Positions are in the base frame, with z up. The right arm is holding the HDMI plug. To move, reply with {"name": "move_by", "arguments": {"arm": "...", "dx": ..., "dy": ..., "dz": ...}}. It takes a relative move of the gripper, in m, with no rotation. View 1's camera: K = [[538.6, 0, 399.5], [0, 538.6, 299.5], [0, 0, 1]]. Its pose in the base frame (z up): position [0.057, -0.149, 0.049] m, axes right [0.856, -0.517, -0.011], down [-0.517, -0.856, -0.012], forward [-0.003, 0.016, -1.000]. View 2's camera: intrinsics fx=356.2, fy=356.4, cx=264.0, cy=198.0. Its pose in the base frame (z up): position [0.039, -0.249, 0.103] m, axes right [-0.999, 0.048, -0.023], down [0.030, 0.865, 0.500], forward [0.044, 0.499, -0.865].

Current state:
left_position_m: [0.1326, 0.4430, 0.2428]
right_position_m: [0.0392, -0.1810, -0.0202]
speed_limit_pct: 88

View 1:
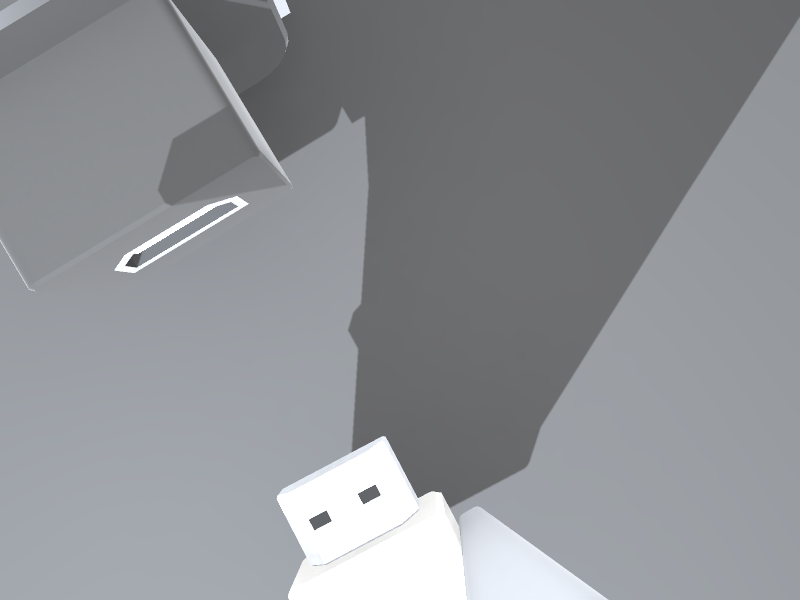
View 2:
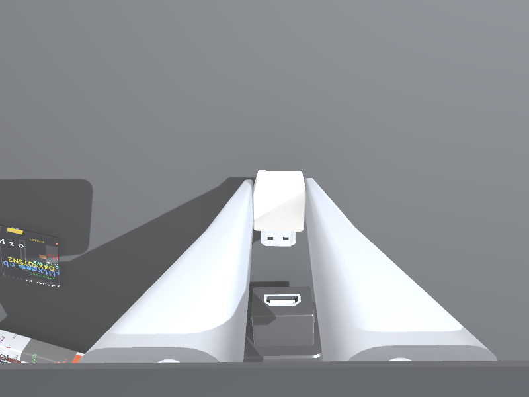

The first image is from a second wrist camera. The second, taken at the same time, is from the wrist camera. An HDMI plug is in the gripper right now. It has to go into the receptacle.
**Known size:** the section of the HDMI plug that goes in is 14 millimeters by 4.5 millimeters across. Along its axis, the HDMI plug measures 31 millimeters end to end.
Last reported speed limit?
88%

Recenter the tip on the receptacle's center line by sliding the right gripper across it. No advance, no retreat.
{"name": "move_by", "arguments": {"arm": "right", "dx": -0.0011, "dy": 0.0000, "dz": 0.0000}}
